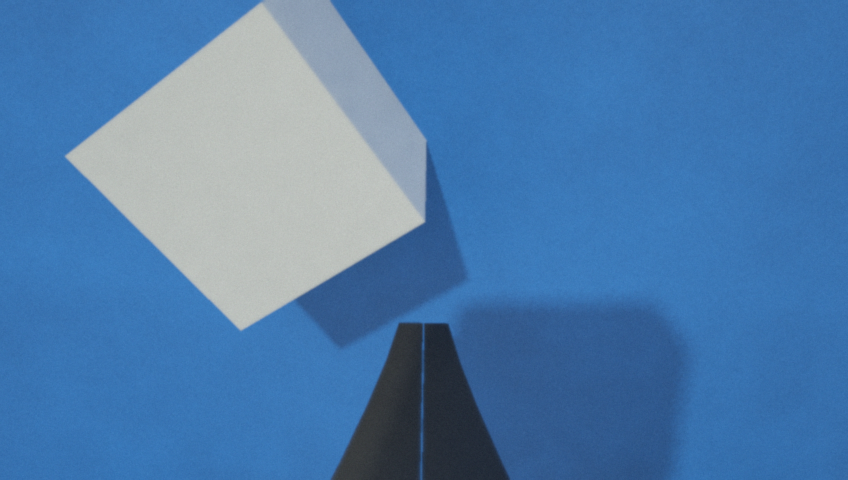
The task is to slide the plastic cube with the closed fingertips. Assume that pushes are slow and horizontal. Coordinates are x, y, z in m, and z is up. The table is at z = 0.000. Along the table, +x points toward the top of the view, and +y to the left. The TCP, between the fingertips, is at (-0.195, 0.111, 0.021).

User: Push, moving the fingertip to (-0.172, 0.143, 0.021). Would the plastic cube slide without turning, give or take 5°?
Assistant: No.
